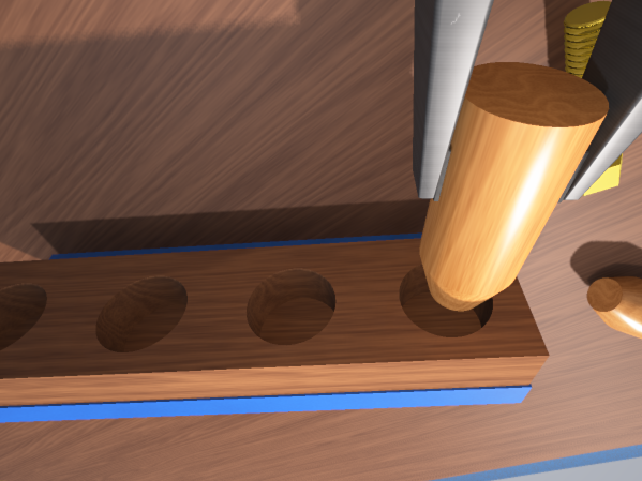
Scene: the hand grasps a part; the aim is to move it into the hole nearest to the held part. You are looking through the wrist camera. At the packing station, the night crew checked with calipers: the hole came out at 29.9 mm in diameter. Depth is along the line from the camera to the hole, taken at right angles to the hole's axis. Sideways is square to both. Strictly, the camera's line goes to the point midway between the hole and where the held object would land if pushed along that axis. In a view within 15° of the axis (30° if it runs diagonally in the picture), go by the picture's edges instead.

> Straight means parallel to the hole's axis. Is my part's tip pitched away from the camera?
No.
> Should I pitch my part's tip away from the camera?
Yes.
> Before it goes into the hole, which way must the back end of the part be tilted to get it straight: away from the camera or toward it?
The back end must be tilted 2° toward the camera.
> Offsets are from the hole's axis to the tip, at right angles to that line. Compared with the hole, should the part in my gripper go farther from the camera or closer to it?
It should go closer to the camera.
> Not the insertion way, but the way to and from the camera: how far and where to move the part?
3.1 mm closer to the camera
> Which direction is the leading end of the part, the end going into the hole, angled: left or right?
left
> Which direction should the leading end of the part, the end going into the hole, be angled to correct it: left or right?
right
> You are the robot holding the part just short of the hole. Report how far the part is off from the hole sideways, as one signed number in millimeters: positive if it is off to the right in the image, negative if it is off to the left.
+2.5 mm
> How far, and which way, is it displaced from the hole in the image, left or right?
2.5 mm right
